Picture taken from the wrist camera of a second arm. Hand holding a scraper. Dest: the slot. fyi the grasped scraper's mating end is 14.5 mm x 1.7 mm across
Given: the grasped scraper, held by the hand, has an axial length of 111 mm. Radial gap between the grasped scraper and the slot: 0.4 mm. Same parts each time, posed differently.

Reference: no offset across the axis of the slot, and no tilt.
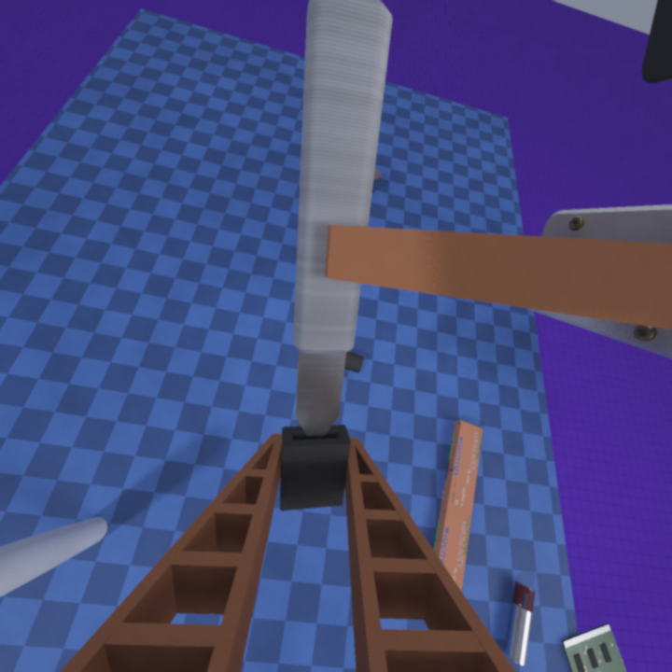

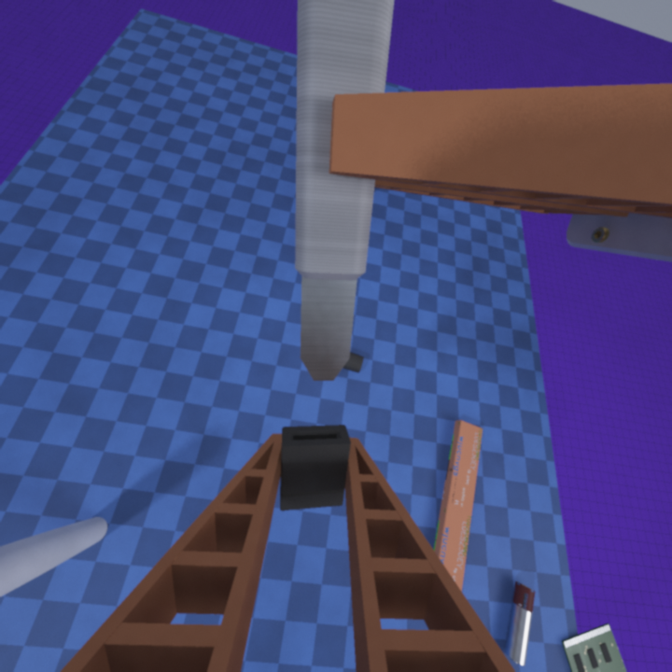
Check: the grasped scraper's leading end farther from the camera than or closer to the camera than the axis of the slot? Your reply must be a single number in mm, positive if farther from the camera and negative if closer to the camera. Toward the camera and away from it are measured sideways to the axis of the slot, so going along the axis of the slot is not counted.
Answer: -3

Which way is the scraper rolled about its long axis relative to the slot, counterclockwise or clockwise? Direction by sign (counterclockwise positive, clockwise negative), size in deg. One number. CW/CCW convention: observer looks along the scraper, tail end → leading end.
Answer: -3

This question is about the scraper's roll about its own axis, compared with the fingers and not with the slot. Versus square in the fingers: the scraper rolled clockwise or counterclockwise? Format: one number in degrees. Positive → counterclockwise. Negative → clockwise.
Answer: 0

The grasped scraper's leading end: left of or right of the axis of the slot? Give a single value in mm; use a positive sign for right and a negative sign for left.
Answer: 1

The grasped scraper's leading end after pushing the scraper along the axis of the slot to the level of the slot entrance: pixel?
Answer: [318, 441]

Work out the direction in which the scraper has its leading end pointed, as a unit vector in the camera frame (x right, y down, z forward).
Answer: [-0.07, 0.91, 0.40]

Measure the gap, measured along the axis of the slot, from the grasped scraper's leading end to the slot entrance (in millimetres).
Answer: 23

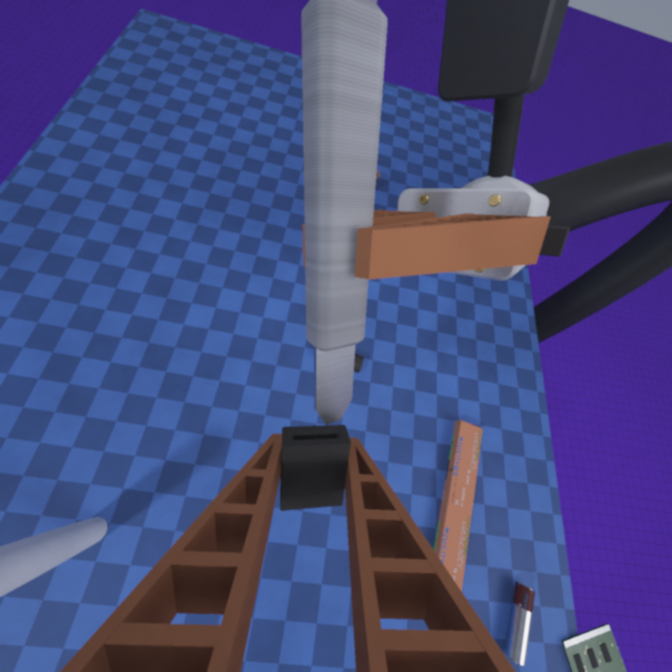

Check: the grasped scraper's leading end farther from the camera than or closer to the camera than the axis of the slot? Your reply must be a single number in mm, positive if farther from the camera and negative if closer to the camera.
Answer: 8

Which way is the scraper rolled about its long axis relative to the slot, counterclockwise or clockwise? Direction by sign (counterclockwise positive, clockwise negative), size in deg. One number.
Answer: 20

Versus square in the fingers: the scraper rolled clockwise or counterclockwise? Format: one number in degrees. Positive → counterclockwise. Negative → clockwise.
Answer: -21

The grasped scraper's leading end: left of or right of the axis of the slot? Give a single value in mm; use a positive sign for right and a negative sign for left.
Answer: 6

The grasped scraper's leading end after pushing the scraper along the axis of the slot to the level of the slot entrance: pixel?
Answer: [332, 422]

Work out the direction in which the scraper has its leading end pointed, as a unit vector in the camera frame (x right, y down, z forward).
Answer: [-0.03, 0.91, 0.41]

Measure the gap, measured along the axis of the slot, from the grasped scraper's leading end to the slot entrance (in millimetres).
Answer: 0

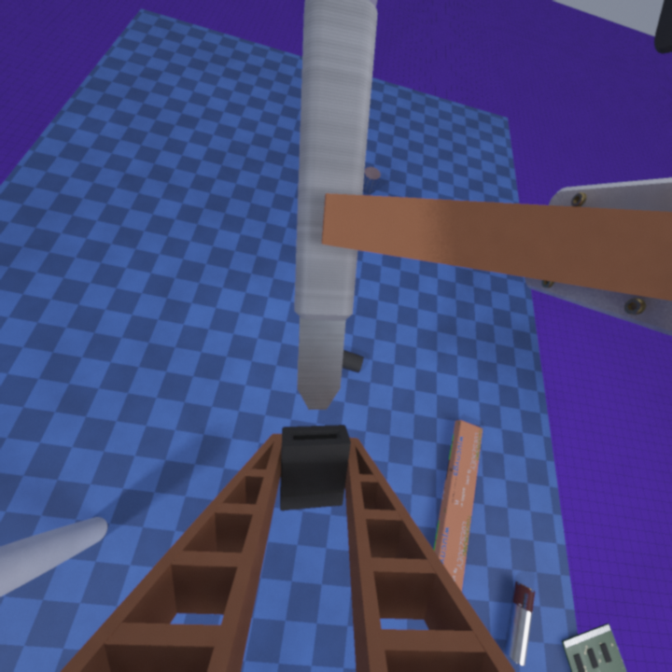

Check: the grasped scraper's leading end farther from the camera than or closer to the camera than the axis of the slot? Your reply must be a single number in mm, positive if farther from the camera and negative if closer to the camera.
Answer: 3

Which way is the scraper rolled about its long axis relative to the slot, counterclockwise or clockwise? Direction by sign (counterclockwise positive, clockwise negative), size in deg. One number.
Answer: -1

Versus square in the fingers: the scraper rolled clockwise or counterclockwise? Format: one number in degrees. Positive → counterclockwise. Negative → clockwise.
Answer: 3

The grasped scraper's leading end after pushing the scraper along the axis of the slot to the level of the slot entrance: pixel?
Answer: [315, 429]

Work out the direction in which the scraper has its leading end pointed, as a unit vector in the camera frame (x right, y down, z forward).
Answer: [-0.07, 0.97, 0.25]

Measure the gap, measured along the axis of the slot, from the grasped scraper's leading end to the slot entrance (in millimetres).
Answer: 8

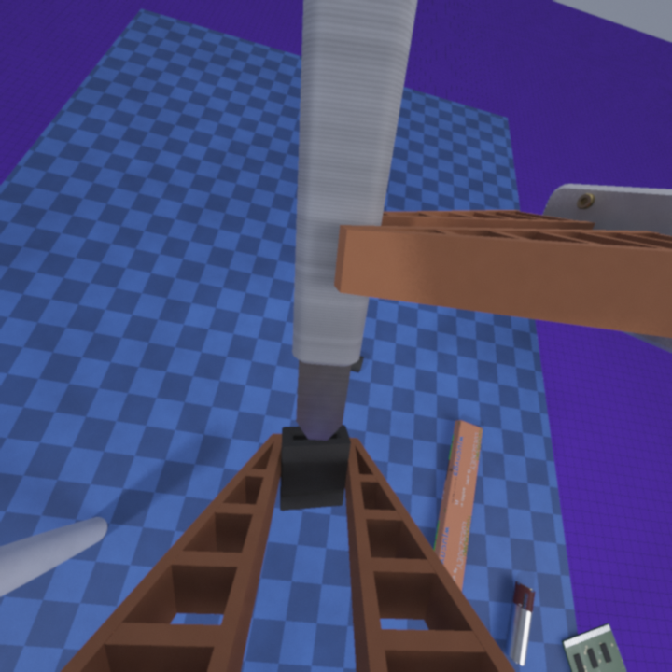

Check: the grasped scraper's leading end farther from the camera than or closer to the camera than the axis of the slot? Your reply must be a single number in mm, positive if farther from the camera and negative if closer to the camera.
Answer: -4

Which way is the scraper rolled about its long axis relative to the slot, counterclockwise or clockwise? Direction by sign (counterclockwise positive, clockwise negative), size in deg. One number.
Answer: -9

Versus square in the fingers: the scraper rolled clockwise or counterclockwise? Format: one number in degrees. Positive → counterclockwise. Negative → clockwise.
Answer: -16

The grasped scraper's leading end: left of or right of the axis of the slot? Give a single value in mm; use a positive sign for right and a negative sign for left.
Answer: 1

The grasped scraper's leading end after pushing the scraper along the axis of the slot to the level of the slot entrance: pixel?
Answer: [317, 443]

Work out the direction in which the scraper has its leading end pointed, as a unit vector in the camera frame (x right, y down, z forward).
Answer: [-0.10, 0.87, 0.48]

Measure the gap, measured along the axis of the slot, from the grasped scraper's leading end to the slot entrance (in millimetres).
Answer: 2

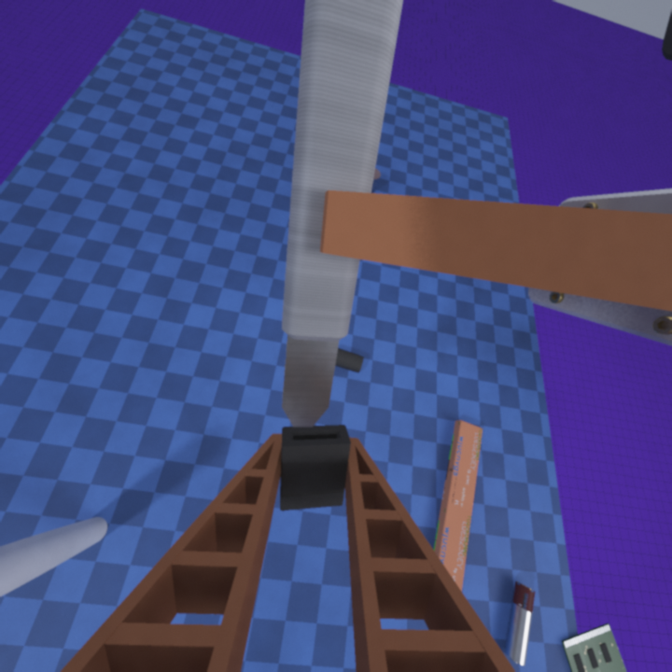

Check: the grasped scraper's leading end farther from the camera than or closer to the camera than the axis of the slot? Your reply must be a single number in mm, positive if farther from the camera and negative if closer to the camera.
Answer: -4

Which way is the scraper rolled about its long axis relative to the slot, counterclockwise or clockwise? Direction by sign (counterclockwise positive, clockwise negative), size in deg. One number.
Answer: 1

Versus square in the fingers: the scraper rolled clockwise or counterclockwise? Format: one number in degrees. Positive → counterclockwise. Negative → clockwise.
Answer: 0

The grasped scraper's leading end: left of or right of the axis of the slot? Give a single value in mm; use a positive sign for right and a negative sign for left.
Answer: -4

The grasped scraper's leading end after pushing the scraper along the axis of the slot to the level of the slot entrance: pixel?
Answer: [302, 442]

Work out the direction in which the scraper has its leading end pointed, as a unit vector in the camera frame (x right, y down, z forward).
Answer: [-0.14, 0.92, 0.38]

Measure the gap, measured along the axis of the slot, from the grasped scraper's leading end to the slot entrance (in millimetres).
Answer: 7

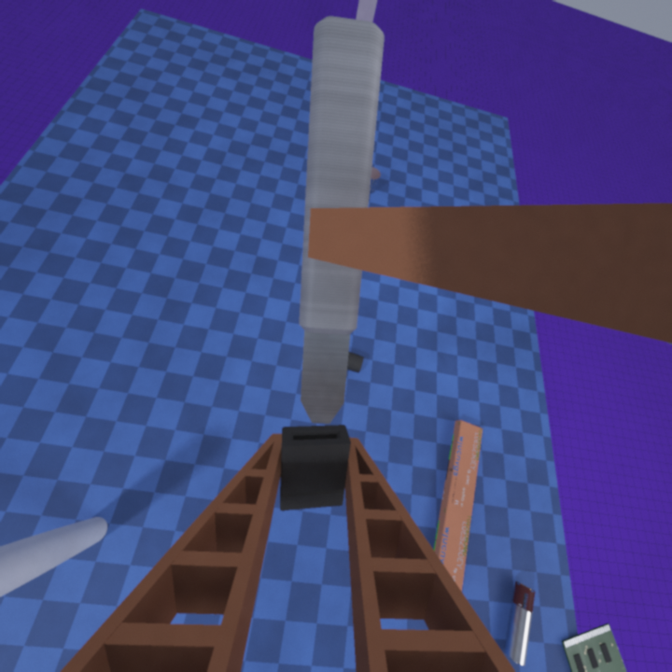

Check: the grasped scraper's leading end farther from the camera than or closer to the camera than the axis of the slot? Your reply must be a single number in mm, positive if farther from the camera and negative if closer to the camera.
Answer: 1

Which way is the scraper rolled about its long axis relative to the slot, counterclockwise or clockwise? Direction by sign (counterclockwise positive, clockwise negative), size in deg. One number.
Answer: -7

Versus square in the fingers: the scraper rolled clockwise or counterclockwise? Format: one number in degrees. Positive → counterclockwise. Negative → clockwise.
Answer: 25

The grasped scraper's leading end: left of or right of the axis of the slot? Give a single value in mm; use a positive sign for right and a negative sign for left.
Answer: 1

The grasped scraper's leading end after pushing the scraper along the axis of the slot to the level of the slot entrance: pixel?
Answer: [319, 433]

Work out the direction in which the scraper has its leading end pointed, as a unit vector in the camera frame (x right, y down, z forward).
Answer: [-0.08, 0.97, 0.22]

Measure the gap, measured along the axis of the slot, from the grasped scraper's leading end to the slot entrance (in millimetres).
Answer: 4
